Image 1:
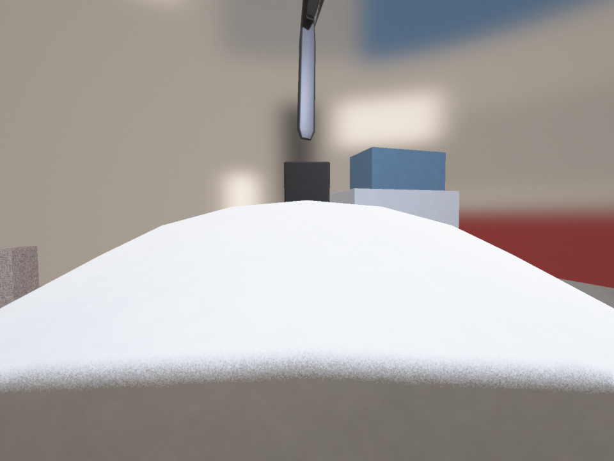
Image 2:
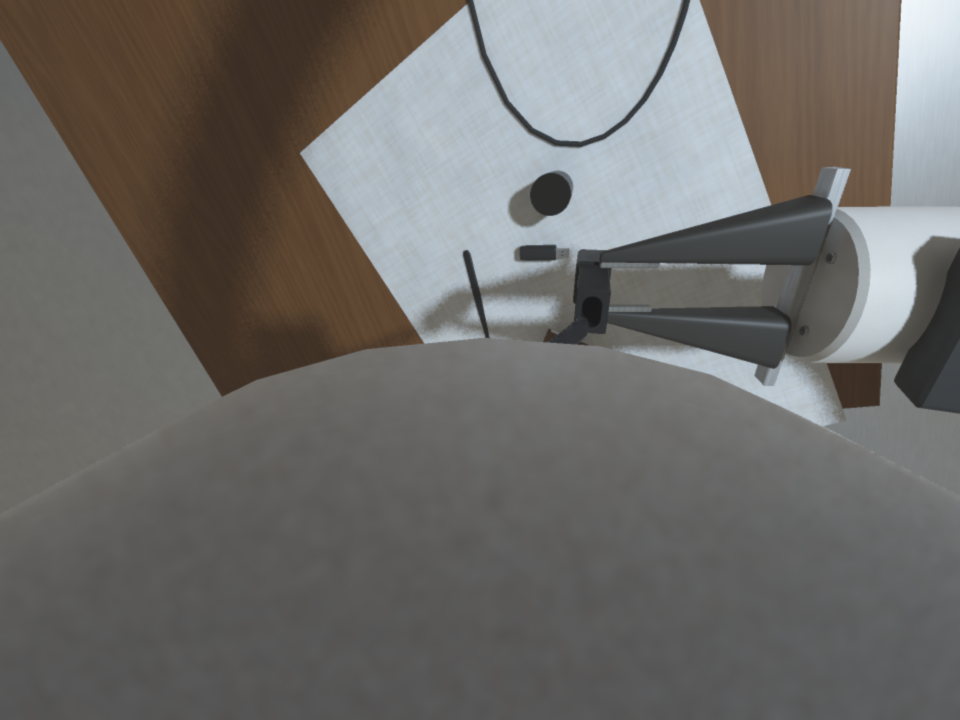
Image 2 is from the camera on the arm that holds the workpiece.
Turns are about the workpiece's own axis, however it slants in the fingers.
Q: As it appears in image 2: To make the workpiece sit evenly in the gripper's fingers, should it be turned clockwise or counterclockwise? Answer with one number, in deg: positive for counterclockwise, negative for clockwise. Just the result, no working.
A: -18

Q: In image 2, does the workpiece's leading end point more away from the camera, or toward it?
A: away
